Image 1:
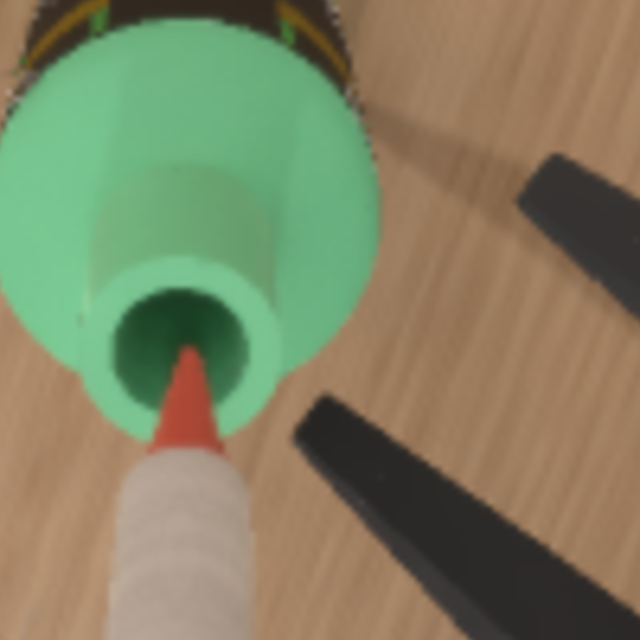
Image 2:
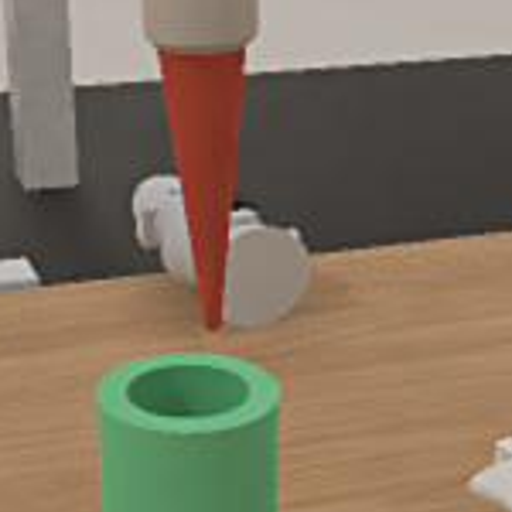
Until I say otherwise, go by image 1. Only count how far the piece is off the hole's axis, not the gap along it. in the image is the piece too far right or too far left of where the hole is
too far right
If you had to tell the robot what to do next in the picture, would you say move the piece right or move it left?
I'd say move it left.
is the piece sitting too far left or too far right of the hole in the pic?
too far right
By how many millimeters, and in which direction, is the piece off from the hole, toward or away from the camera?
2.8 mm toward the camera
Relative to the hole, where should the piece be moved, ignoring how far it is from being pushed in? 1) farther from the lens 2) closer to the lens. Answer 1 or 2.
1
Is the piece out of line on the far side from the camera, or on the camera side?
On the camera side, 2.8 mm.
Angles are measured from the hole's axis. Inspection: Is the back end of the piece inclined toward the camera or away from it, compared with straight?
The back end is inclined 2° away from the camera.
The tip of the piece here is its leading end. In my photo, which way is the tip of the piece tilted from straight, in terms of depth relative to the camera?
Toward the camera
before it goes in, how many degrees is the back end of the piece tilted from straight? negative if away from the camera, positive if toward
-2°
